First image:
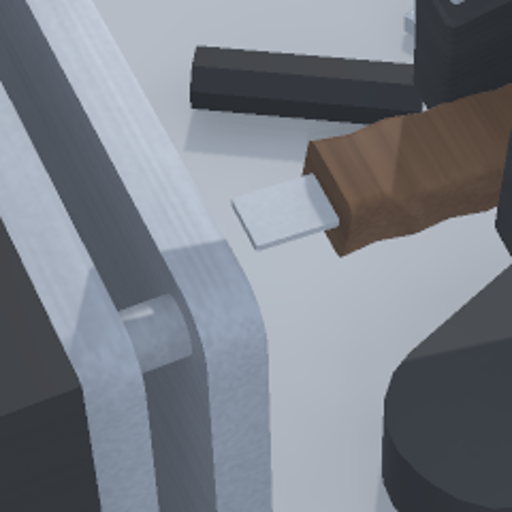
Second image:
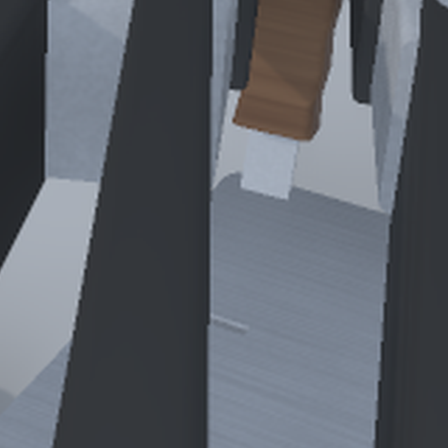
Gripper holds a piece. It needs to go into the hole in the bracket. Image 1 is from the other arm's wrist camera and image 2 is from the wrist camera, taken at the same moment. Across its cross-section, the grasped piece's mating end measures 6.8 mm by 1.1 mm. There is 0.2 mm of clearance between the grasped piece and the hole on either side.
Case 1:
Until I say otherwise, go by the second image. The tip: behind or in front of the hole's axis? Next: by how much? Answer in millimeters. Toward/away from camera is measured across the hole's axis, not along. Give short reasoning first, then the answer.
The second image: tip at (264, 192), hole at (221, 322)
The first image: tip at (243, 225), hole at (77, 243)
Let g be the gap along the axis, d the offset away from the second image's camera, and s the offset to the right in the second image
s ≈ 3.1 mm
In the second image it looks 17.3 mm out along the axis: 0.84 g + 0.54 d - 0.01 s = 17.3
In the first image it looks 17.5 mm out along the axis: 0.99 g - 0.15 d + 0.06 s = 17.5
Solving: g = 18.1 mm, d = 4.0 mm
Answer: behind, 4.0 mm
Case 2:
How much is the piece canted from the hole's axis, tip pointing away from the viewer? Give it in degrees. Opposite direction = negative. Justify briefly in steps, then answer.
Tip at (264, 192)
20 mm back along its center line: (289, 51)
If it were straight, that would be at (286, 55)
The difference has a component of 4.7 px away from the viewer
At about 2.54 px/mm, that's 4.7 / 2.54 = 1.9 mm
Its back end leans asin(1.9 / 20) = 5° that way, so its tip points toward the viewer
Answer: -5
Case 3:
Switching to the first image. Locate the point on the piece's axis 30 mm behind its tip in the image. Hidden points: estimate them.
(489, 148)
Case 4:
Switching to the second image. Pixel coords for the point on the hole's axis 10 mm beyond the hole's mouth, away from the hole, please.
(231, 256)
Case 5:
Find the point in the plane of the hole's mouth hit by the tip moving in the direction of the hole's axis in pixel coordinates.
(245, 310)
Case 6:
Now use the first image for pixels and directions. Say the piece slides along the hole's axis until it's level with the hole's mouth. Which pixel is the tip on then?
(87, 282)
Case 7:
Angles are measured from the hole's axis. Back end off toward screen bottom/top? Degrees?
Toward screen bottom, 3°
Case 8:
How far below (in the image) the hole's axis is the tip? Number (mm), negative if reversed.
+4.2
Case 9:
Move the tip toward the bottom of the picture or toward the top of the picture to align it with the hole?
up
